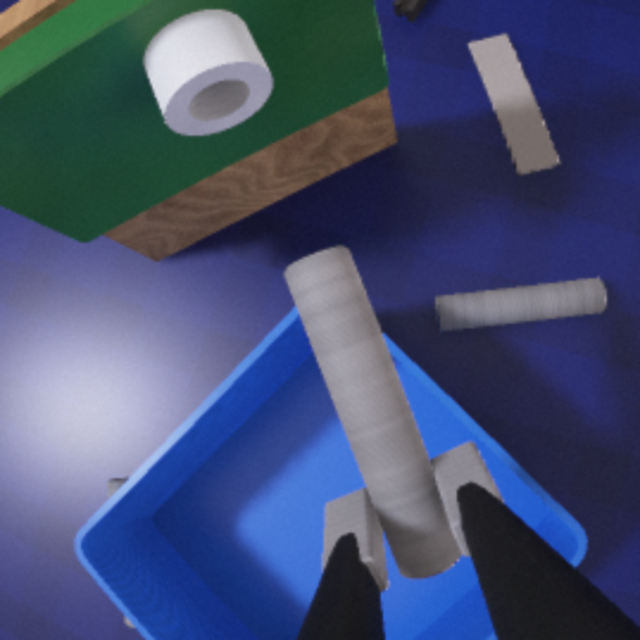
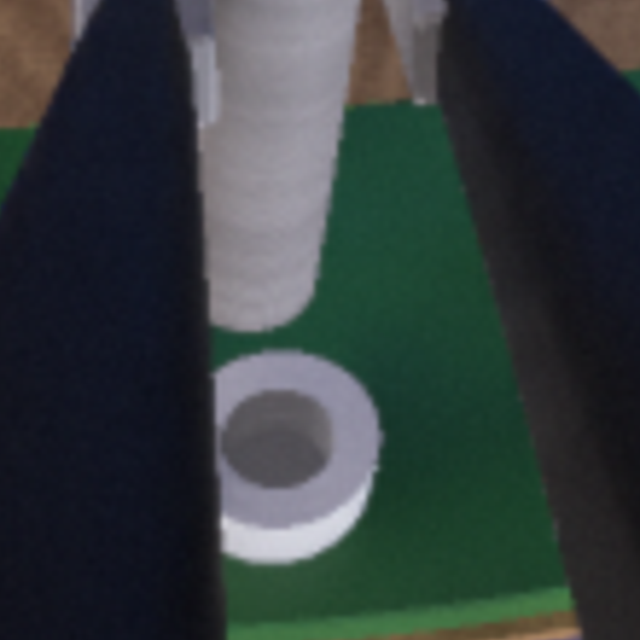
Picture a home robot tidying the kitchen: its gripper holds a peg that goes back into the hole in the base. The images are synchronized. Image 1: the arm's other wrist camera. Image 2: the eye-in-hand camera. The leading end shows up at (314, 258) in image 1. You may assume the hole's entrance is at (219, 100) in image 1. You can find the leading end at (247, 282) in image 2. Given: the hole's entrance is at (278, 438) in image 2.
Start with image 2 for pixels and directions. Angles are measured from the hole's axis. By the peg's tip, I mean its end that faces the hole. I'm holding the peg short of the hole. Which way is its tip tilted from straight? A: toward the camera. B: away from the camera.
A
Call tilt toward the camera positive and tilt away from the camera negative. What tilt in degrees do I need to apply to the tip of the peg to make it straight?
-9°
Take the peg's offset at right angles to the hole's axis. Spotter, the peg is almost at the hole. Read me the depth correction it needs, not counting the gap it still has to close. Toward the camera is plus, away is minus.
+3 mm
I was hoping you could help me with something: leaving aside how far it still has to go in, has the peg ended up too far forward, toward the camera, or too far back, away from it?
back
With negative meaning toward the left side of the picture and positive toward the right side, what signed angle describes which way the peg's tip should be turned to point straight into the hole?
+3°
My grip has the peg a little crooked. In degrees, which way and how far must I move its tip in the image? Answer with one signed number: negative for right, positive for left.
-3°
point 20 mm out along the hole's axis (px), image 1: (255, 181)
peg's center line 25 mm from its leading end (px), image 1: (364, 385)
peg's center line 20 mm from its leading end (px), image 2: (262, 156)
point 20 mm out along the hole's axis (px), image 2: (284, 375)
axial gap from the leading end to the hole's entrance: 38 mm
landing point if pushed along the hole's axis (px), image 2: (242, 417)
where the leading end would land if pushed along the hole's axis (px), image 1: (241, 98)
